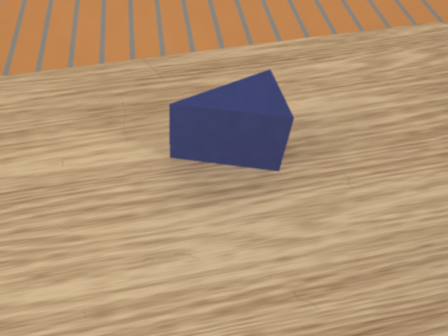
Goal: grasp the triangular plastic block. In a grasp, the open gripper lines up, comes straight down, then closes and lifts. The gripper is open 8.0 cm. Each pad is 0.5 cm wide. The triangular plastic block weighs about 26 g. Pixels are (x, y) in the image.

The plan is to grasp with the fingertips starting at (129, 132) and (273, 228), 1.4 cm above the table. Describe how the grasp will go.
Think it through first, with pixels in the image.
Way in: clear.
Between the pads: nothing. They close 0.8 cm to the side of it.
Answer: The fingers miss it, and close on air.
